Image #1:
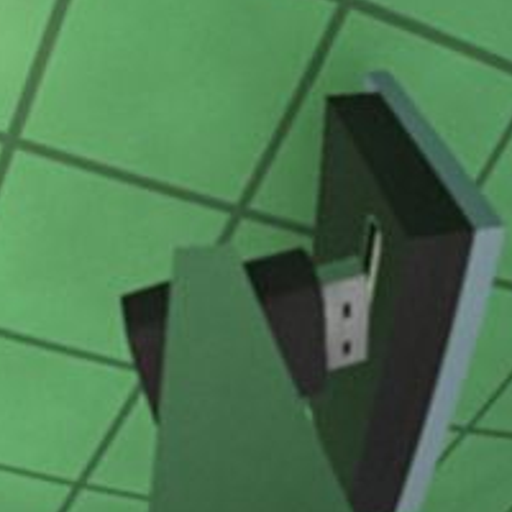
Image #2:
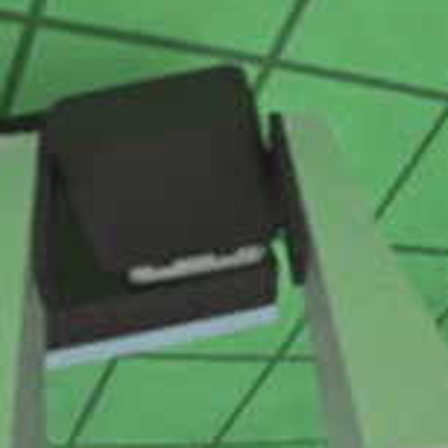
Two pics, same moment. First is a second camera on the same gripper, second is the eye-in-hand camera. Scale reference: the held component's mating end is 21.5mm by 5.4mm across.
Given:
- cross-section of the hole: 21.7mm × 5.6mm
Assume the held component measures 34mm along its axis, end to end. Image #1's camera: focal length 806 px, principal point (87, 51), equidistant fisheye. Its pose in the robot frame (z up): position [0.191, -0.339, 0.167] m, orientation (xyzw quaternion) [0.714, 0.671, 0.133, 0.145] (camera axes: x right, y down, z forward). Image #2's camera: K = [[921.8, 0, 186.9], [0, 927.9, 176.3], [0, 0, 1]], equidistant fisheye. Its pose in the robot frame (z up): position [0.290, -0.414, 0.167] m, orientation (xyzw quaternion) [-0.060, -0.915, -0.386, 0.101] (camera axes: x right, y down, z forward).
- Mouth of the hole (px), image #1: (367, 278)
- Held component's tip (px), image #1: (362, 309)
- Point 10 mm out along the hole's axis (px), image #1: (309, 284)
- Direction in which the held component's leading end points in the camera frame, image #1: [0.97, -0.24, -0.05]
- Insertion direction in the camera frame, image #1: [1.00, -0.06, -0.03]
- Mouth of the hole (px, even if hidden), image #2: (155, 225)
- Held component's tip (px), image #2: (196, 257)
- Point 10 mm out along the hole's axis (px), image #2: (152, 183)
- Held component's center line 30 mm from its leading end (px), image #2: (152, 129)
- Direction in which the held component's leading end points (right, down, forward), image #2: [0.20, 0.61, 0.76]
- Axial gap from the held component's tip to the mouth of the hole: 5 mm
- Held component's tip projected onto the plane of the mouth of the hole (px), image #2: (197, 277)
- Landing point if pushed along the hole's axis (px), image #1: (392, 306)
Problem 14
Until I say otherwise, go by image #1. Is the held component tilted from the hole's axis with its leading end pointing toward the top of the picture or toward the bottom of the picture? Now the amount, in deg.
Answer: Up, 10°
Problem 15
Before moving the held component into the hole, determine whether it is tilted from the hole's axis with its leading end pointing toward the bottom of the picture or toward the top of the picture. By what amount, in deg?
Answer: Up, 10°
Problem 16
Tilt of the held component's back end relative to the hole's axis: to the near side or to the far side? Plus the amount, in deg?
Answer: Far side, 5°
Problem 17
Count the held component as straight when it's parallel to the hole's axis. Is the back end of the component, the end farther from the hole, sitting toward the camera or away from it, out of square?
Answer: Away from it
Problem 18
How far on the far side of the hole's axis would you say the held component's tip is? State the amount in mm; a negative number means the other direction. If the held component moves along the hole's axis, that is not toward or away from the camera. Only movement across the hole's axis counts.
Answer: -12
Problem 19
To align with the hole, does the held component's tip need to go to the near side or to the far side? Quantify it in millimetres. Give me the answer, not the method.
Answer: Far side, 12 mm
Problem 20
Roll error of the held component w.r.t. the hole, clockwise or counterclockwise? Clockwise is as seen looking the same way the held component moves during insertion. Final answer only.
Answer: Clockwise
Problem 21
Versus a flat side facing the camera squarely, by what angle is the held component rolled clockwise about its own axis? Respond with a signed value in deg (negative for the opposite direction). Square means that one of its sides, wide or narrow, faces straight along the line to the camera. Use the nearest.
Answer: -36
